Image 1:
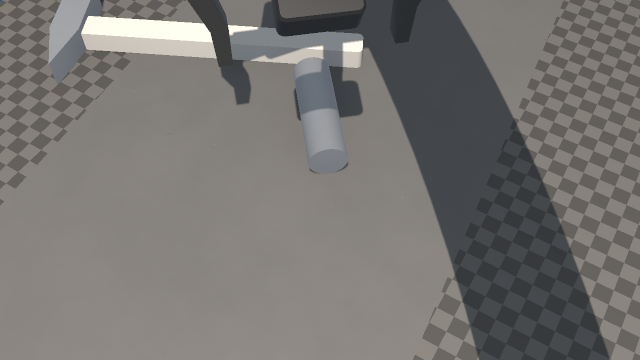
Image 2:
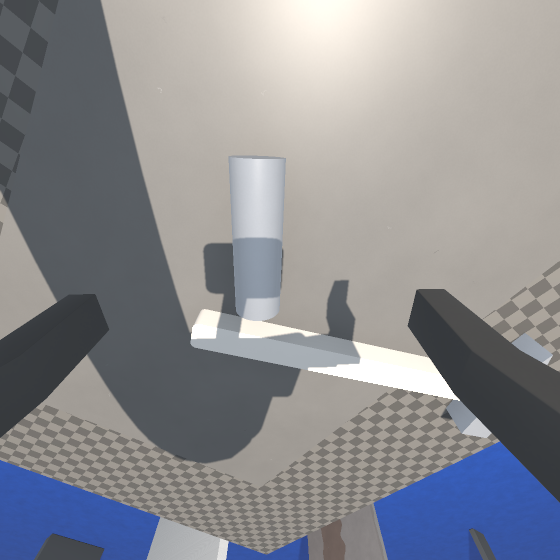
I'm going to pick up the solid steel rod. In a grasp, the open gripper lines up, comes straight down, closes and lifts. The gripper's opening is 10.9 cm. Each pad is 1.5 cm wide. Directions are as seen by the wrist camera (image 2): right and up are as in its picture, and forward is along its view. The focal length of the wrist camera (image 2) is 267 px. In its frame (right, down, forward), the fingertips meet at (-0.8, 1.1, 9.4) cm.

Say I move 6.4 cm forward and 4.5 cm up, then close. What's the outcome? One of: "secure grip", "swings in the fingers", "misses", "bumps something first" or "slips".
secure grip
